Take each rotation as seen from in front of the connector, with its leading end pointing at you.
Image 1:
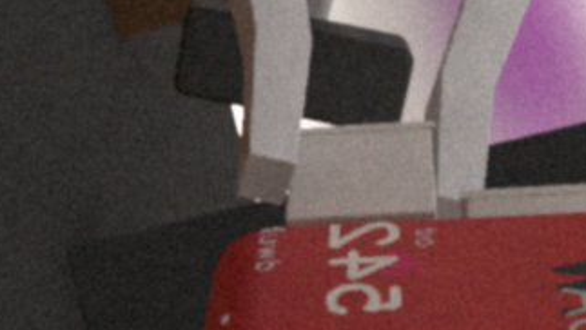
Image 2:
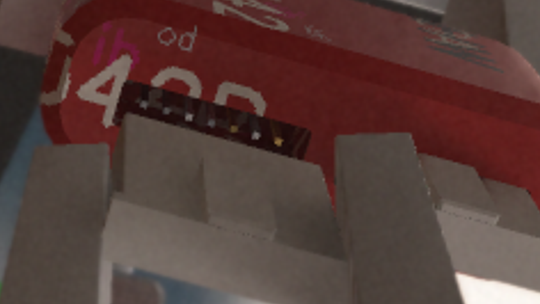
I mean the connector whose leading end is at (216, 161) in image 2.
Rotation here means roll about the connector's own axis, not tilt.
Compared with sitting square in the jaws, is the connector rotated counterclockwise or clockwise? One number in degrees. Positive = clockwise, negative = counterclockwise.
-19
